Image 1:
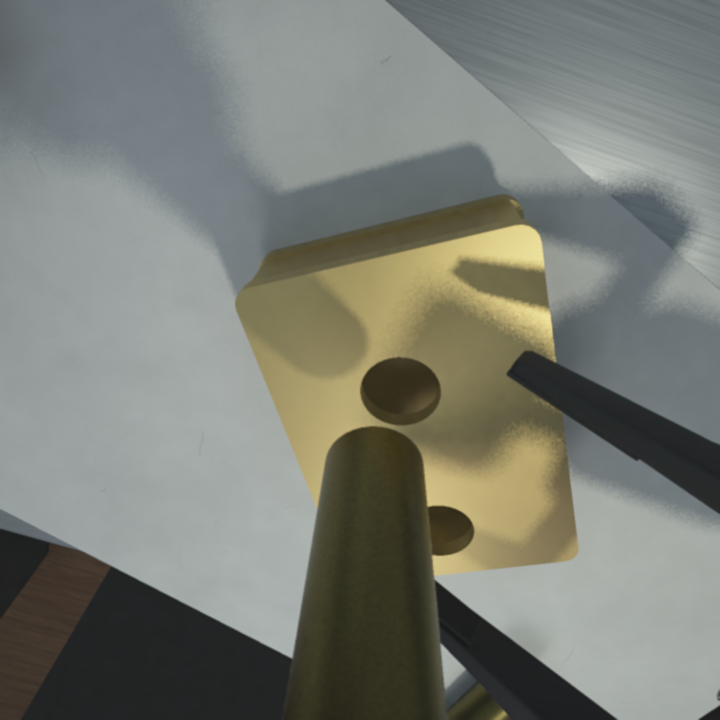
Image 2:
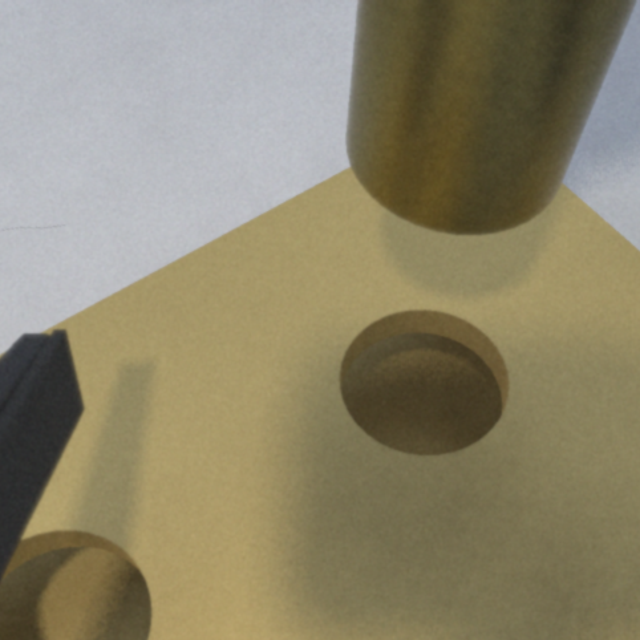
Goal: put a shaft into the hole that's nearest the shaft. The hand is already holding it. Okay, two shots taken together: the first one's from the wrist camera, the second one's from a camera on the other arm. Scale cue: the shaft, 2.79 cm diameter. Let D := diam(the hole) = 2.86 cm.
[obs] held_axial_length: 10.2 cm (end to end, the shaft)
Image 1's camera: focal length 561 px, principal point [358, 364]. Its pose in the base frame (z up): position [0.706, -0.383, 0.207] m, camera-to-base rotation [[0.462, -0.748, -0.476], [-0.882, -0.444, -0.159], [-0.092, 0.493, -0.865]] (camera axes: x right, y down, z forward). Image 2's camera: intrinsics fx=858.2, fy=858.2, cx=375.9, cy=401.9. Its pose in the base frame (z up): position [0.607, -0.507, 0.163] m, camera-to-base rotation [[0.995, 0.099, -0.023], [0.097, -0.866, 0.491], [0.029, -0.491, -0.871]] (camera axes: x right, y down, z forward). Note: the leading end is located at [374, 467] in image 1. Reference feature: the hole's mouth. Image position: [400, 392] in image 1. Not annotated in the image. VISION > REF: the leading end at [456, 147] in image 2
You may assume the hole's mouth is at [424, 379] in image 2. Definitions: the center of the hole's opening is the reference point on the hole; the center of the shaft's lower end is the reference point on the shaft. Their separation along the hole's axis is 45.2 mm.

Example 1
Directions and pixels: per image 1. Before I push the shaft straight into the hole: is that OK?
No. Swing the shaft's tail end 2° left and 3° farther from the camera, pivoting on its leading end. Move the shaft 6.3 mm right and 3.0 mm farther from the camera. Then guide it straight in.
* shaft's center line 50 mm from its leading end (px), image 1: [368, 619]
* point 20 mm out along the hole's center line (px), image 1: [398, 425]
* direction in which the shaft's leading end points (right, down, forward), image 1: [0.05, -0.45, 0.89]
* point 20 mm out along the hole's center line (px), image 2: [434, 309]
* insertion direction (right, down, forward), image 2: [-0.03, 0.49, 0.87]
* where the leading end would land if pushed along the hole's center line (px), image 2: [427, 344]
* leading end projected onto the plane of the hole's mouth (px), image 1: [383, 383]
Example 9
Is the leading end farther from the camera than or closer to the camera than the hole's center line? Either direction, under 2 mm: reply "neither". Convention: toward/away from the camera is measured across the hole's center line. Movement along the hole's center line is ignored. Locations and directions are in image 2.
farther
